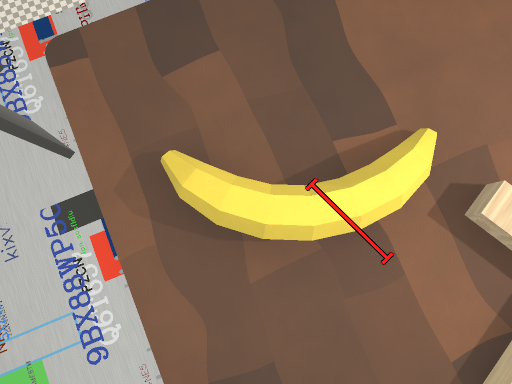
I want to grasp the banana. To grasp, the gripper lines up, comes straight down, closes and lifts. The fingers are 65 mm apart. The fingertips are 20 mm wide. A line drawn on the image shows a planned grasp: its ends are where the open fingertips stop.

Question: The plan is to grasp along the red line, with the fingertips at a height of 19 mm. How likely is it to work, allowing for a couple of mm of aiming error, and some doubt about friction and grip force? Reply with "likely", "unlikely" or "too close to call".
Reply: unlikely

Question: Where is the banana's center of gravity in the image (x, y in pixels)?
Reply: [306, 195]
